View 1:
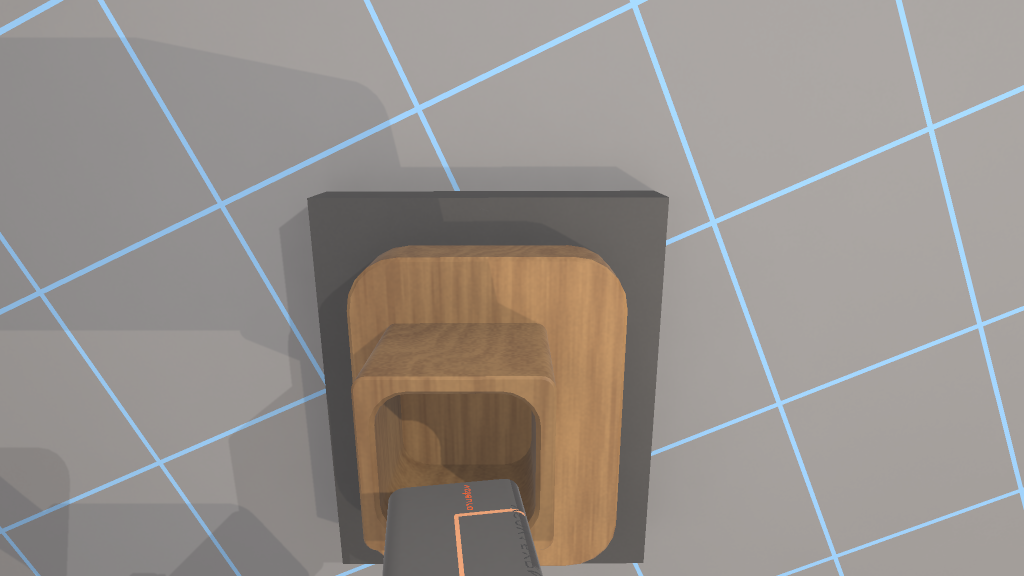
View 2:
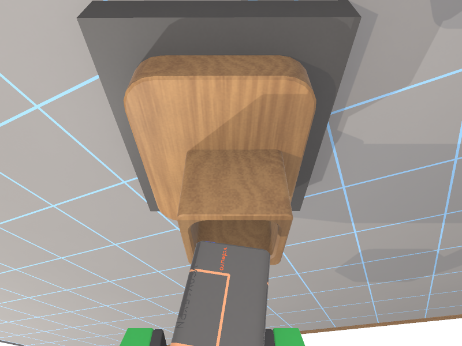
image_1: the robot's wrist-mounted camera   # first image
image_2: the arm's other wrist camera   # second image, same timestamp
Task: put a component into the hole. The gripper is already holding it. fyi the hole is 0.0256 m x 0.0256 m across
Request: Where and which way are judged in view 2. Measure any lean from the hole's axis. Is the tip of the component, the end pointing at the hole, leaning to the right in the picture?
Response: Yes
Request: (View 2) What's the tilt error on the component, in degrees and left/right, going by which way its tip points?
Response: 9° right
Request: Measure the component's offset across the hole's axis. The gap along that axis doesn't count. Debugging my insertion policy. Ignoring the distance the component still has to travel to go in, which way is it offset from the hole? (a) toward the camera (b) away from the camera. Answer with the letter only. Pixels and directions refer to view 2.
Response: a
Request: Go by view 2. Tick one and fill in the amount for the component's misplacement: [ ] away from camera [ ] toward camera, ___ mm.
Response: Toward camera, 6 mm
